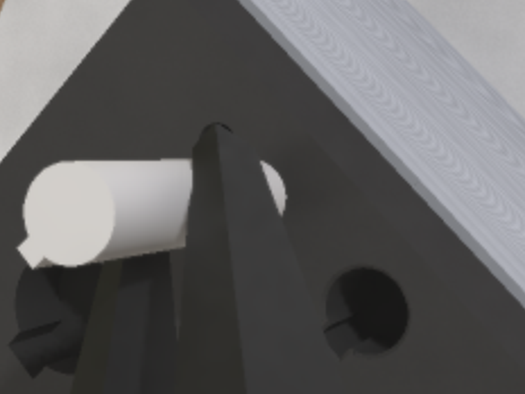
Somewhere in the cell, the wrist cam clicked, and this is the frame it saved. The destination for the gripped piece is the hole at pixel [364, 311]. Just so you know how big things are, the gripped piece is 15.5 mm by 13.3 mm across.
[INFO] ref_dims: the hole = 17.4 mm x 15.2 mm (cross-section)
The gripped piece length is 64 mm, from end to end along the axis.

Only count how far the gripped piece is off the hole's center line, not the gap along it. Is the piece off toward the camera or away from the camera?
away from the camera

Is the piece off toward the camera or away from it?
away

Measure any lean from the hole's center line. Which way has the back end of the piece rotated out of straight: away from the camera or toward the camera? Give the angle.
Toward the camera, 6°

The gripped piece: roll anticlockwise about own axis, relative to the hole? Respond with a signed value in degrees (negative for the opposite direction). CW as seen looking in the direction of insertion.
-2

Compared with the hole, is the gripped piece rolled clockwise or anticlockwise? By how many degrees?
2 deg clockwise

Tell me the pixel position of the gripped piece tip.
(249, 197)

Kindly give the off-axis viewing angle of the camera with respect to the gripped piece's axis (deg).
21

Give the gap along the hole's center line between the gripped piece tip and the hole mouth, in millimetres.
6.9

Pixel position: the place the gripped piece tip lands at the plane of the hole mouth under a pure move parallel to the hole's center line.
(266, 193)
